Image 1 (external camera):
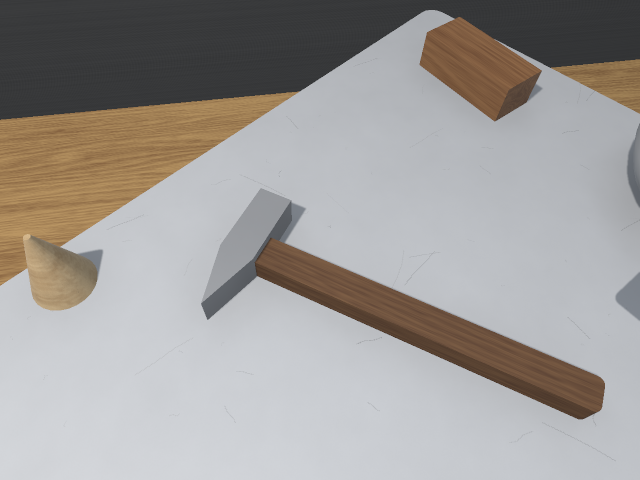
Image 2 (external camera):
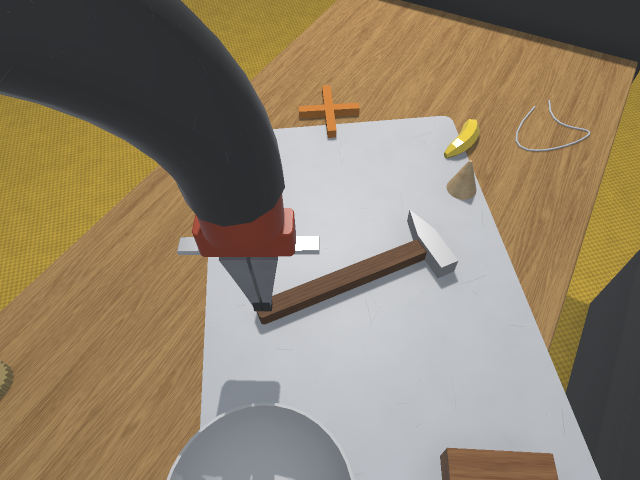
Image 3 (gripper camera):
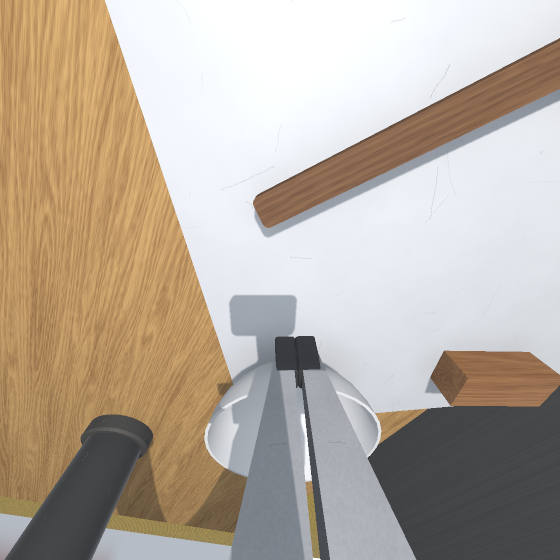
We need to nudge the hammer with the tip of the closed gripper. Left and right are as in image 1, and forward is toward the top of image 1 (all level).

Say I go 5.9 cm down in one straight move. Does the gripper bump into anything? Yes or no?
No
